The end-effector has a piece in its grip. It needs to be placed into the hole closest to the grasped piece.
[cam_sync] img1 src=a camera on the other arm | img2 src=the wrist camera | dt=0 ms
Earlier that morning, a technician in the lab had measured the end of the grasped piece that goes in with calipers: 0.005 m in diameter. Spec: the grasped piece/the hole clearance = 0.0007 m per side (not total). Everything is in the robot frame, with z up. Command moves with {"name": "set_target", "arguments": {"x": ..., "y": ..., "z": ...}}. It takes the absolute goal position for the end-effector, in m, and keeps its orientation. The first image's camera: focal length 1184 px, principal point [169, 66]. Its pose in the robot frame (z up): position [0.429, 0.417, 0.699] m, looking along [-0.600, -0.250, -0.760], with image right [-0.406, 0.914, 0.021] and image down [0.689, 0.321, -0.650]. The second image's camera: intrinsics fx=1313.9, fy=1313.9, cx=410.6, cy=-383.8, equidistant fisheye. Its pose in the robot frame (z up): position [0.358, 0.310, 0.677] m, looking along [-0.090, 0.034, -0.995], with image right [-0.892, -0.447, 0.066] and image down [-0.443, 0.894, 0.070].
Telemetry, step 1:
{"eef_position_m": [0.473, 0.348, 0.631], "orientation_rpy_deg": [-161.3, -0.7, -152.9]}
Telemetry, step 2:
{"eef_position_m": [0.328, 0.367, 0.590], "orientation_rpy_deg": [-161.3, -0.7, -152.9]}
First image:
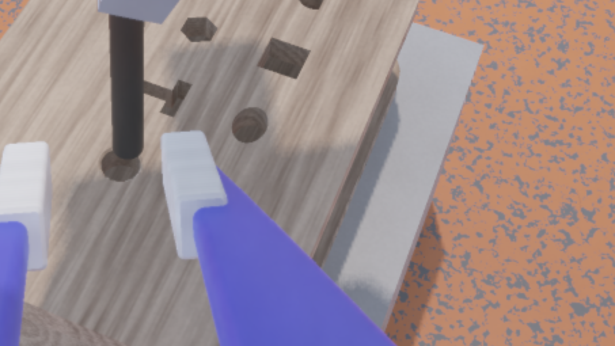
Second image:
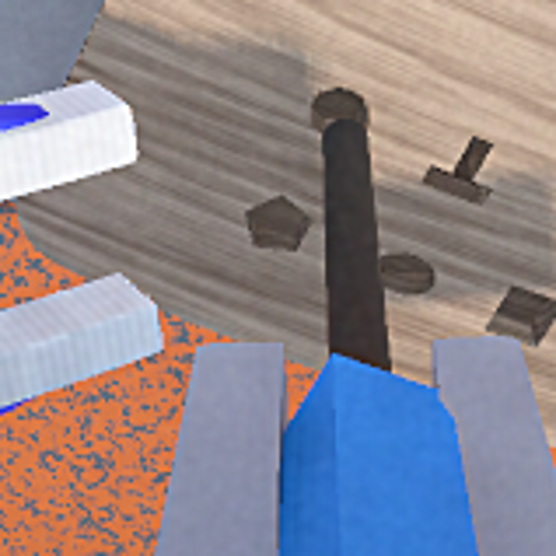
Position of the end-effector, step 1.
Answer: [0.473, 0.348, 0.631]

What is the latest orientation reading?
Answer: [-161.3, -0.7, -152.9]

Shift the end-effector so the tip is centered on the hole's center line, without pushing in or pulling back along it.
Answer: {"name": "set_target", "arguments": {"x": 0.329, "y": 0.366, "z": 0.590}}

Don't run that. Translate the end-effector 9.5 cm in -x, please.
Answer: {"name": "set_target", "arguments": {"x": 0.233, "y": 0.367, "z": 0.590}}
